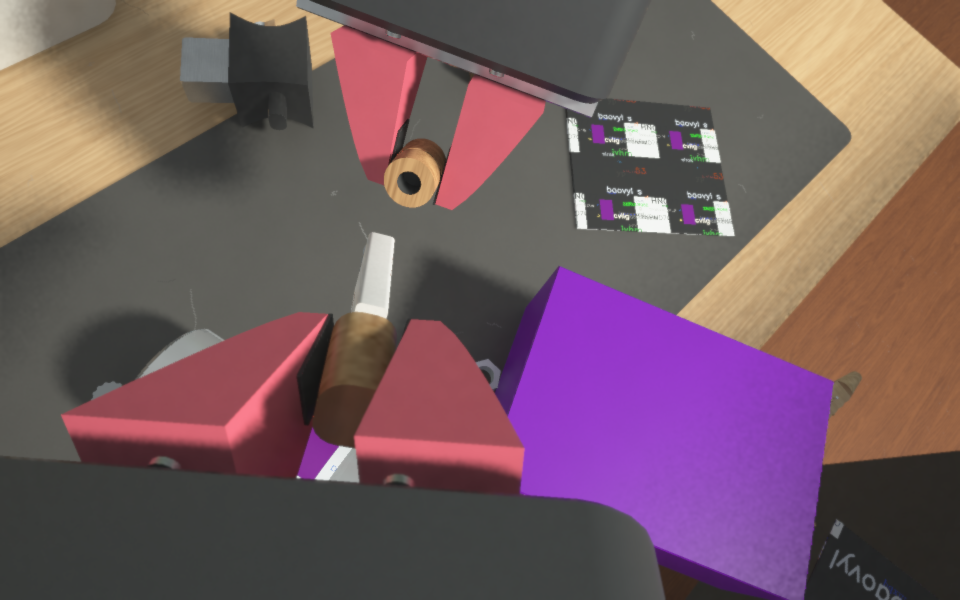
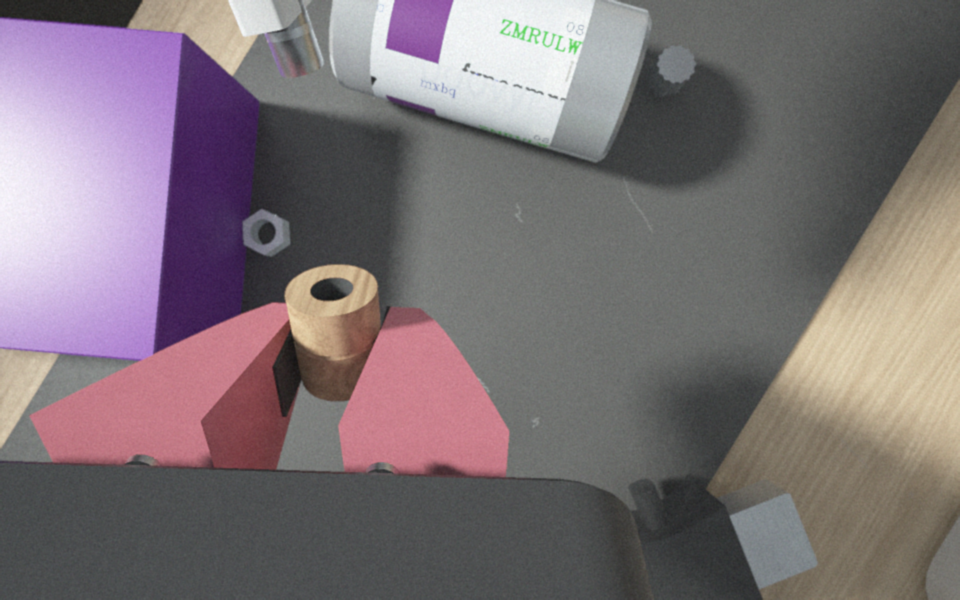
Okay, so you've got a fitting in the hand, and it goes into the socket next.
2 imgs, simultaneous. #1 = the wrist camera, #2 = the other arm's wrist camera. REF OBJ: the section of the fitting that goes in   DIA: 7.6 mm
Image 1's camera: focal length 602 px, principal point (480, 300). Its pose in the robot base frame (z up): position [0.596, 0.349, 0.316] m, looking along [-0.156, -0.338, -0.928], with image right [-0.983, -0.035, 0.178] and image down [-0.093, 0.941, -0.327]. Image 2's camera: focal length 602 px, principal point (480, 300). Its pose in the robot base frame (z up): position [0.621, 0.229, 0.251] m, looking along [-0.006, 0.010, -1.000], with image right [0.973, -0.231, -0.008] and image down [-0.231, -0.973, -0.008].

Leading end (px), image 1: (376, 252)
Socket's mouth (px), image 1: (409, 183)
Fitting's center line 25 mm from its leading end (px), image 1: (369, 295)
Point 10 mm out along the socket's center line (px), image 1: (402, 193)
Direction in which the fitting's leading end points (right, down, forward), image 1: [-0.08, -0.52, 0.85]
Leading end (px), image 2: (302, 69)
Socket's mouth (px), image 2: (331, 289)
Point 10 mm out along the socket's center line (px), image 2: (325, 246)
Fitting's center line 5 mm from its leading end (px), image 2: (291, 39)
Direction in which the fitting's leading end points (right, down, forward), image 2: [0.18, 0.76, 0.63]
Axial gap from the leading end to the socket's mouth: 41 mm
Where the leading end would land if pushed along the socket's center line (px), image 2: (331, 272)
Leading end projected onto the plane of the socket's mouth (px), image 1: (408, 199)
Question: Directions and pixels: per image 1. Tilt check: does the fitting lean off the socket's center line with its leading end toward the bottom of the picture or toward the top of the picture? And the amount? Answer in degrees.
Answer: 0°
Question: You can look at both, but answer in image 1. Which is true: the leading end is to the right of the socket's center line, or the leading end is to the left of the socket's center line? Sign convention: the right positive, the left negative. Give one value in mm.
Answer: 0
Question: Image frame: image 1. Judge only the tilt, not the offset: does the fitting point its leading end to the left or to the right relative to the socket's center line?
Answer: Left
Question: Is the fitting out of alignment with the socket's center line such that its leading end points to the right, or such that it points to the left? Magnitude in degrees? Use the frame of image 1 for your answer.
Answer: 12° left
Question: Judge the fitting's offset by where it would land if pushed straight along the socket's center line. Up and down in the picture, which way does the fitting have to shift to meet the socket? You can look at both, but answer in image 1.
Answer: Up
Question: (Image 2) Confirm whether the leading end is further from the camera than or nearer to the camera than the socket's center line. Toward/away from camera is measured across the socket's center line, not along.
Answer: Further
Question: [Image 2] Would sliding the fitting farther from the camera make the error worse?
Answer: Yes
